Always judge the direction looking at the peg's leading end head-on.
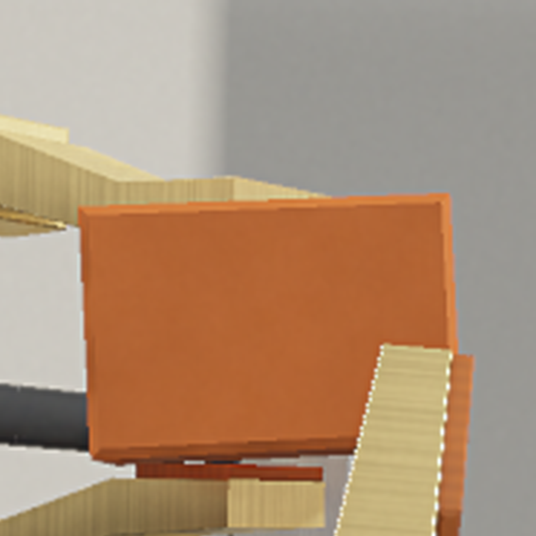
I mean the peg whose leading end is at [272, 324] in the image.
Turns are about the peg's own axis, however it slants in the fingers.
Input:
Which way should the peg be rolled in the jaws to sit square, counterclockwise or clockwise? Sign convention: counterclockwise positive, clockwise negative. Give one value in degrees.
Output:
-4
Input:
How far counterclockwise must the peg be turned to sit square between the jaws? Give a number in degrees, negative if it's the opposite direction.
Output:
-4
